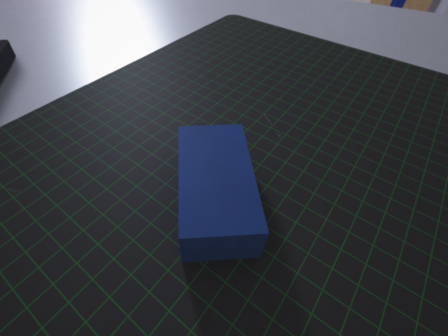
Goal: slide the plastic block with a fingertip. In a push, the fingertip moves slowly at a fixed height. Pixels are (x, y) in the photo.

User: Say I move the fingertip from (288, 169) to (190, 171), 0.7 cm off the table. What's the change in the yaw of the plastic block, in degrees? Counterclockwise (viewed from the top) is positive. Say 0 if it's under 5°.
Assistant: 46
